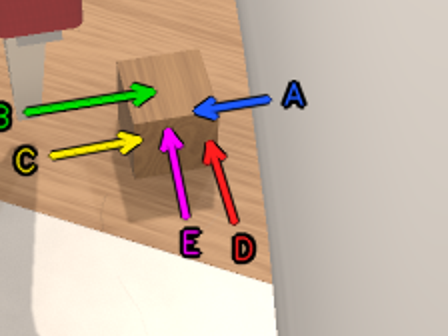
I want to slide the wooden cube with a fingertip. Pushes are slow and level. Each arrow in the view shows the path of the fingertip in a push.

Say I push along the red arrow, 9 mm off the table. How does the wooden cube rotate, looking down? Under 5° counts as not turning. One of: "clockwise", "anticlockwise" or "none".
anticlockwise
